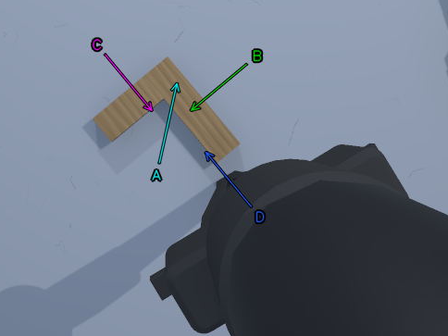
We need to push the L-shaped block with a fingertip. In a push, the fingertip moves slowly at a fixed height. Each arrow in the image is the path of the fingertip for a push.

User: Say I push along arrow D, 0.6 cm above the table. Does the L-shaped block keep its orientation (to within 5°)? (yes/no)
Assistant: yes
